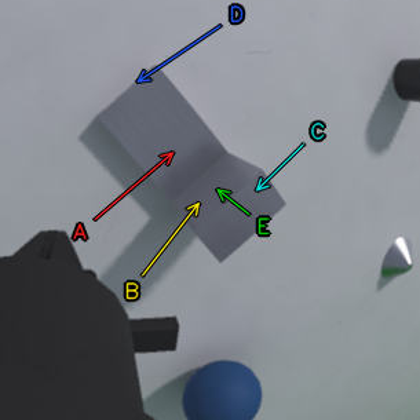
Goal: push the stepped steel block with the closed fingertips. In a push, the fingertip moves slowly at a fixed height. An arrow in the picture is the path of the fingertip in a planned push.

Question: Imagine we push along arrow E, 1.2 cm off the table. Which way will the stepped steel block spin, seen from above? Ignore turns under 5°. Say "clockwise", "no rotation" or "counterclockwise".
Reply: no rotation
